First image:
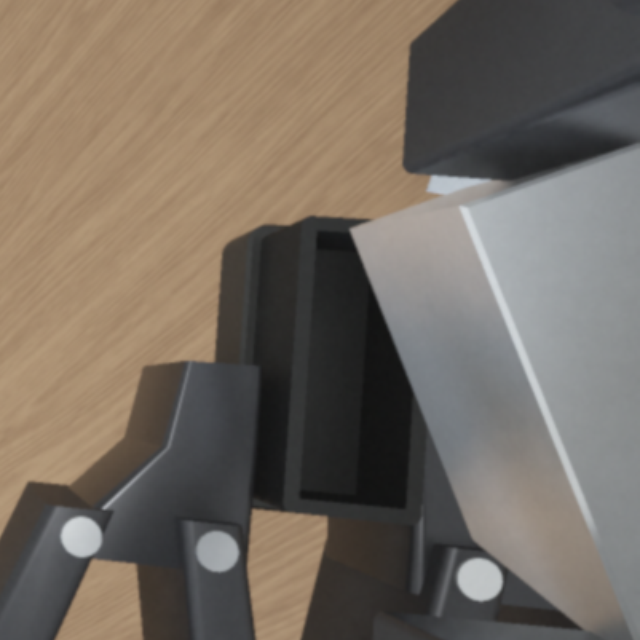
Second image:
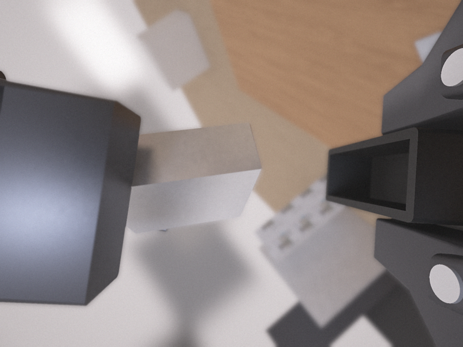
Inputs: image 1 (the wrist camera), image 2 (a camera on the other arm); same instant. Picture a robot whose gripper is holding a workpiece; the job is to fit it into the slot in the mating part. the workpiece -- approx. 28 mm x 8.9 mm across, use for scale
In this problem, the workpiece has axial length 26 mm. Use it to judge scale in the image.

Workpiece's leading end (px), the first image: [468, 365]
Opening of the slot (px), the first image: [360, 368]
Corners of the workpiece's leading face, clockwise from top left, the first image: [348, 228], [466, 187], [595, 509], [471, 538]
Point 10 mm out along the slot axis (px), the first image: [409, 366]
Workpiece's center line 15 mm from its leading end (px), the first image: [552, 389]
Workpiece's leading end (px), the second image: [244, 179]
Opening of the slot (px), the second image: [357, 174]
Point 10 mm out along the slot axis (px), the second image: [310, 171]
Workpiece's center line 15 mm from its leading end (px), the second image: [173, 189]
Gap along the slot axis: 24 mm
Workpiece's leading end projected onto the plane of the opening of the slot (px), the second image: [357, 186]
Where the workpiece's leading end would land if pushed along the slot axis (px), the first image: [337, 369]
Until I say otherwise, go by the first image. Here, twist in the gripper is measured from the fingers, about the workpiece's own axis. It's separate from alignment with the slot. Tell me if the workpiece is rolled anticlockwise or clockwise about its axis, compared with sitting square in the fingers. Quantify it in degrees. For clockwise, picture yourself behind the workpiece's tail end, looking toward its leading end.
Anticlockwise, 23.9°
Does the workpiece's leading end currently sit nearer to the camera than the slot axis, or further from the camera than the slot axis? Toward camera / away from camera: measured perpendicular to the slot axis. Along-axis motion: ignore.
Nearer
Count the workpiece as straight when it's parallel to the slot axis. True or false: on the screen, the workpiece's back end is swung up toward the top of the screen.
False
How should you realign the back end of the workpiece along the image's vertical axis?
Tilt it up
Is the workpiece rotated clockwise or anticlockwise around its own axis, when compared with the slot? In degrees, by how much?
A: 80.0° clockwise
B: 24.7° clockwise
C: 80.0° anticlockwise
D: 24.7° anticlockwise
D
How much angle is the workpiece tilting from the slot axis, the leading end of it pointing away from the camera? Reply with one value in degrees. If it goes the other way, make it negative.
12.5
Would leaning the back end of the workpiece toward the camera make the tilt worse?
Yes
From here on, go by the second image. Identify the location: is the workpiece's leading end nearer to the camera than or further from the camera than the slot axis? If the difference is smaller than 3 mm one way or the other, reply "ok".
ok
